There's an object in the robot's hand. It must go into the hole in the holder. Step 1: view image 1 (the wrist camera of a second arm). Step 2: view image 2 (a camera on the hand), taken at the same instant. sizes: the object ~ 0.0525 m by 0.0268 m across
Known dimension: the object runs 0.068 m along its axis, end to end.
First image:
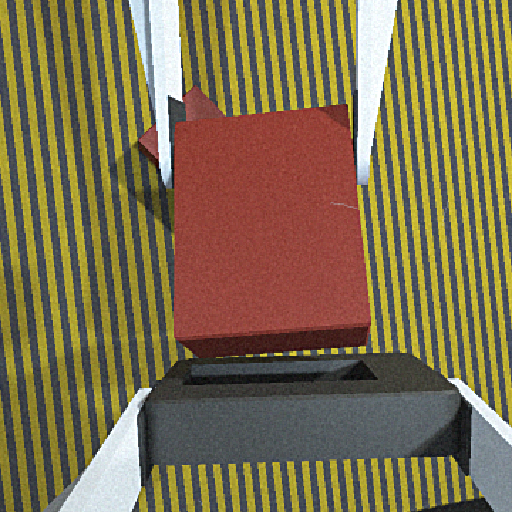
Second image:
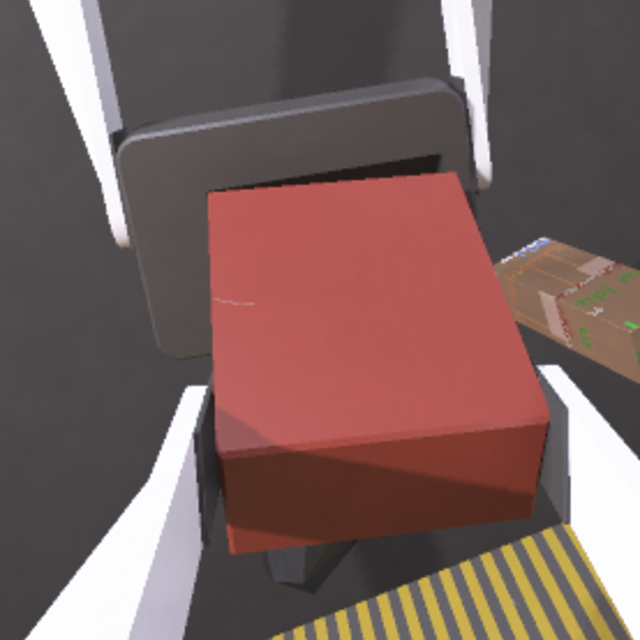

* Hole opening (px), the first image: (277, 371)
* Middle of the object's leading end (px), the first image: (276, 343)
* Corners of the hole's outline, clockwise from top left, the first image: (191, 364), (361, 359), (378, 379), (177, 385)
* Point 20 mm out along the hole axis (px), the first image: (275, 303)
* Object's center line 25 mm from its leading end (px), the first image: (272, 261)
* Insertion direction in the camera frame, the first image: [0.03, 1.00, 0.06]
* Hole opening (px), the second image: (333, 231)
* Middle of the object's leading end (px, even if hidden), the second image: (333, 229)
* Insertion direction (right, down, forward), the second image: [-0.06, -0.27, 0.96]
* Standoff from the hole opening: 9 mm
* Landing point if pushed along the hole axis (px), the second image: (331, 218)
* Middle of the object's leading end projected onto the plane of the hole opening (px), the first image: (277, 373)

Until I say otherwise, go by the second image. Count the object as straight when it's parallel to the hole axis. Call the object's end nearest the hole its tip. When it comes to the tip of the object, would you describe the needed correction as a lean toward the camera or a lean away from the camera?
Away

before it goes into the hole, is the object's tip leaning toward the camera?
yes

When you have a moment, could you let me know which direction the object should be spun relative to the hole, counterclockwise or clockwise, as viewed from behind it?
Counterclockwise

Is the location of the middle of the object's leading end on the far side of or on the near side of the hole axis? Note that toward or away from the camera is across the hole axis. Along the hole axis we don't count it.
Near side

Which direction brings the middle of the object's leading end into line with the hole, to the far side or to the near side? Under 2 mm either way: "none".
Far side

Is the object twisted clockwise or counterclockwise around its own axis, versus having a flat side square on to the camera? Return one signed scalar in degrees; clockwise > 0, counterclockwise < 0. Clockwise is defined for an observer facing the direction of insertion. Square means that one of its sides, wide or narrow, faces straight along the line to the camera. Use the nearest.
8
